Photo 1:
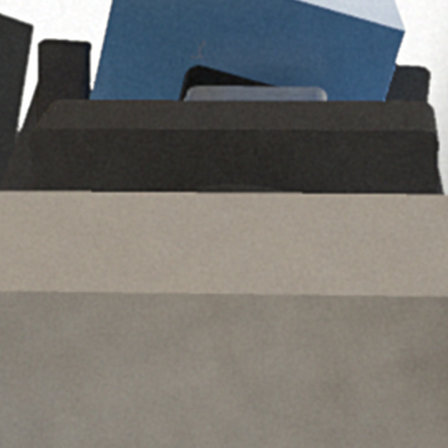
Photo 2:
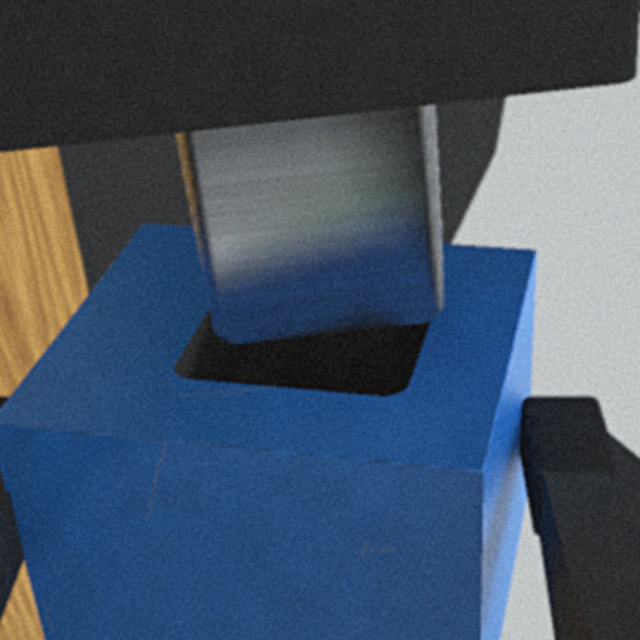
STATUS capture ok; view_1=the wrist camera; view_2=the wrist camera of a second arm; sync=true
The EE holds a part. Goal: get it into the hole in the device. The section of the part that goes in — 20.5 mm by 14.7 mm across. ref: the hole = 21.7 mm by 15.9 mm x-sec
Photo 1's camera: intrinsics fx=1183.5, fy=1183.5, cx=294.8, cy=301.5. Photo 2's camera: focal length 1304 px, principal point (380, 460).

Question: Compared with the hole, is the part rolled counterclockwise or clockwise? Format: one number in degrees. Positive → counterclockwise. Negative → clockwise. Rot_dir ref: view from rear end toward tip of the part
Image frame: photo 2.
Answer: +17
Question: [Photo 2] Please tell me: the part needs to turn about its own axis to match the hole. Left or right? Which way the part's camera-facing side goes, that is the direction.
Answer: Left
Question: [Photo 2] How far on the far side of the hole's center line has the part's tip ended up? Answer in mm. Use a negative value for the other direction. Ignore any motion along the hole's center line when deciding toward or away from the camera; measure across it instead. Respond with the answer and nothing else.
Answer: +1.1
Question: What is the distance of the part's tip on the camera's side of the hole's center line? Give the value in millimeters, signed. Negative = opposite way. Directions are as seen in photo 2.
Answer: -1.1
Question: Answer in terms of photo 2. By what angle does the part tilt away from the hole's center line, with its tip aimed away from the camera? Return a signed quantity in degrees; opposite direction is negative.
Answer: +4
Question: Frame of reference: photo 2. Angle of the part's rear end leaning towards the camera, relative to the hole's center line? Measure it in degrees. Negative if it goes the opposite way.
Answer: +4
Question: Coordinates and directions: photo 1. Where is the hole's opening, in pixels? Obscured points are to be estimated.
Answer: (244, 130)
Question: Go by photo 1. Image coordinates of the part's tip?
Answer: (258, 131)
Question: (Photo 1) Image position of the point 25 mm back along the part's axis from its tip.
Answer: (242, 200)
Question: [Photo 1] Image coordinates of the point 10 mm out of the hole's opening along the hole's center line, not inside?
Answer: (241, 150)
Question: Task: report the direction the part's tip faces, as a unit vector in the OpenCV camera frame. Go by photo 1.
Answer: [0.05, -0.48, 0.87]
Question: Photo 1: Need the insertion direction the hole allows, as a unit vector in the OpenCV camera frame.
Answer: [0.01, -0.43, 0.90]
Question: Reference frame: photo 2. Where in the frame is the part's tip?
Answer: (326, 289)
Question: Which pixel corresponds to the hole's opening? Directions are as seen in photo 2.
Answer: (306, 341)
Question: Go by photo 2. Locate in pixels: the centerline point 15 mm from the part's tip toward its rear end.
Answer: (308, 139)
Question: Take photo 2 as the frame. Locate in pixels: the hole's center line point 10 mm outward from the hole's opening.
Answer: (298, 244)
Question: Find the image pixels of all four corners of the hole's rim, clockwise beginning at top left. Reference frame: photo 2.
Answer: (220, 290), (435, 307), (404, 398), (166, 377)
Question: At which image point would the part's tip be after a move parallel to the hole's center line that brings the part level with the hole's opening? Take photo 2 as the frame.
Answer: (329, 333)
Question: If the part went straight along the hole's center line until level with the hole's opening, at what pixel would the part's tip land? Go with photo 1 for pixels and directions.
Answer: (259, 122)
